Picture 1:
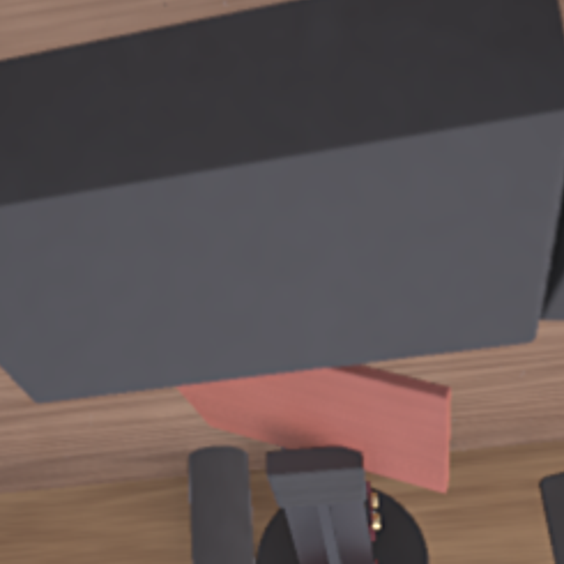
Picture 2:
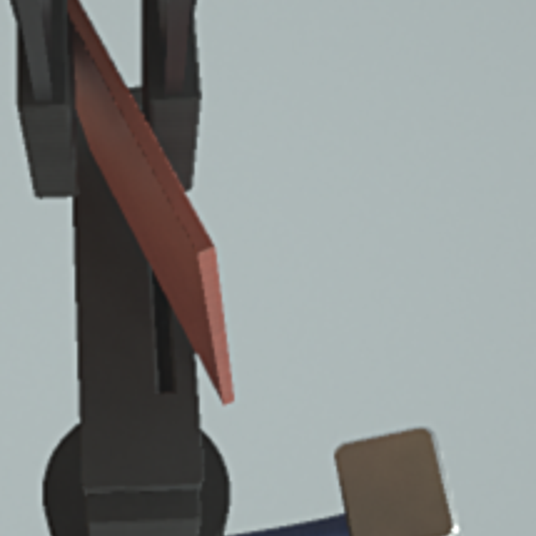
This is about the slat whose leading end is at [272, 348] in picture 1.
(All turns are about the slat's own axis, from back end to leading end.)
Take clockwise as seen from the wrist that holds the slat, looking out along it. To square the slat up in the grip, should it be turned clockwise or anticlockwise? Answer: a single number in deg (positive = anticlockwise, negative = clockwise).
-22
